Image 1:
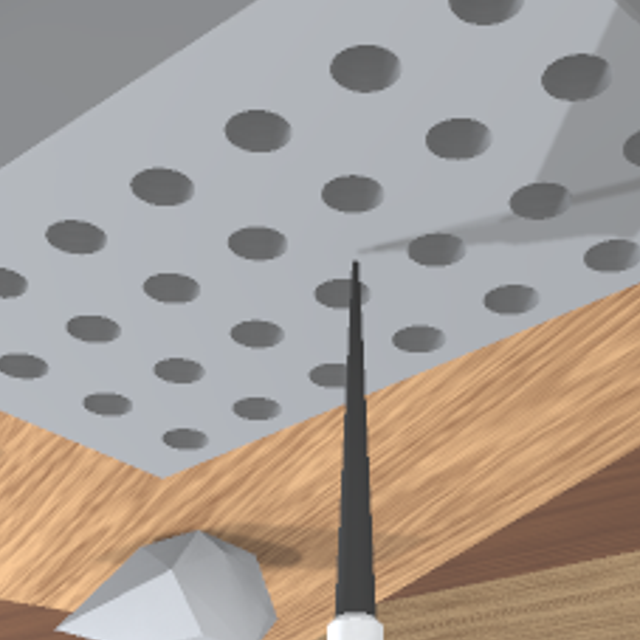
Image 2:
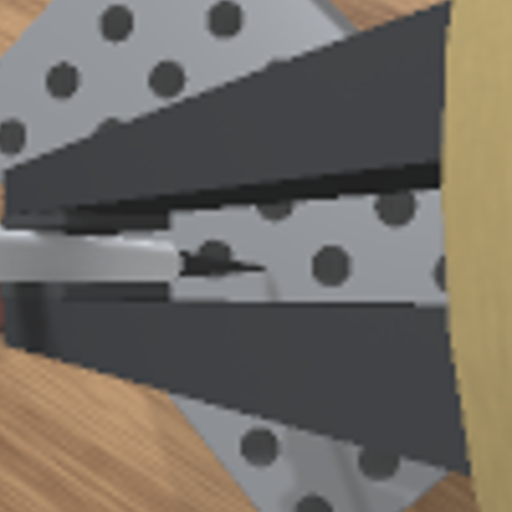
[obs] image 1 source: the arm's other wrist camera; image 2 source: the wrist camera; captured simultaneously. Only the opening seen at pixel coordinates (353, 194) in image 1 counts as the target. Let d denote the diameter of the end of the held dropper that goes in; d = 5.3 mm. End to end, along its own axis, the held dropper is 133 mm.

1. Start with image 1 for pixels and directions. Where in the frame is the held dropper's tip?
(355, 262)
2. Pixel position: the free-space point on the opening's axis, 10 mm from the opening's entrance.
(352, 253)
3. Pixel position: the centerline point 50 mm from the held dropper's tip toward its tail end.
(355, 587)
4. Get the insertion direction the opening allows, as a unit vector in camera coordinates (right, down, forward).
[0.00, -0.83, 0.56]
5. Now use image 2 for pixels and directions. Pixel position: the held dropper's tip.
(263, 268)
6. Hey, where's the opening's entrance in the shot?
(331, 266)
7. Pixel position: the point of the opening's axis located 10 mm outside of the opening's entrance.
(318, 265)
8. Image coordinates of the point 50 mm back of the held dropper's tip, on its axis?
(174, 263)
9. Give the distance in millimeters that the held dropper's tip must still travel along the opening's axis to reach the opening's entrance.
1.8 mm
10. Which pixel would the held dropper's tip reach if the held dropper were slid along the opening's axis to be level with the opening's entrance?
(265, 268)
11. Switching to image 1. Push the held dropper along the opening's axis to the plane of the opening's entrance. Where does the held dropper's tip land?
(355, 252)
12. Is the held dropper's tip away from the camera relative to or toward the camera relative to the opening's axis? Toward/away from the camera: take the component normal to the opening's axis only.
away
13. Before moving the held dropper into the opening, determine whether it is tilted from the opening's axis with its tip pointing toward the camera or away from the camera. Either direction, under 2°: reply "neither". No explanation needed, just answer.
neither
